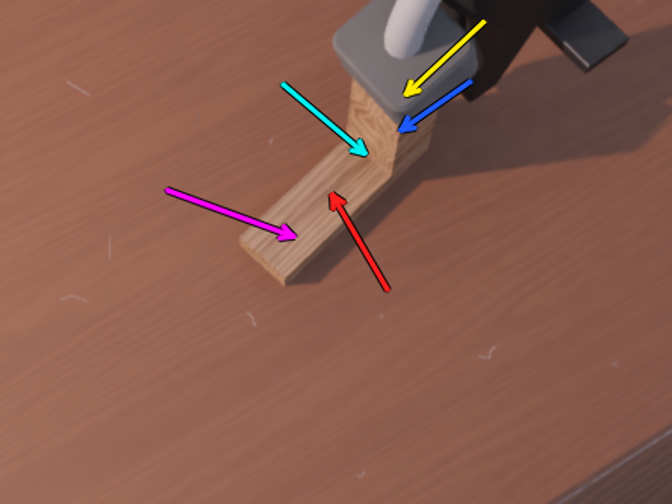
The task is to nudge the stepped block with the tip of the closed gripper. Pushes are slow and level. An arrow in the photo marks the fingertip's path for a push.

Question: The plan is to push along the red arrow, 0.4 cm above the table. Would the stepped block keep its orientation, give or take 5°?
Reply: No

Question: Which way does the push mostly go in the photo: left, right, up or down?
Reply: up

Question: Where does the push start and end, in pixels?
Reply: From (387, 289) to (332, 195)
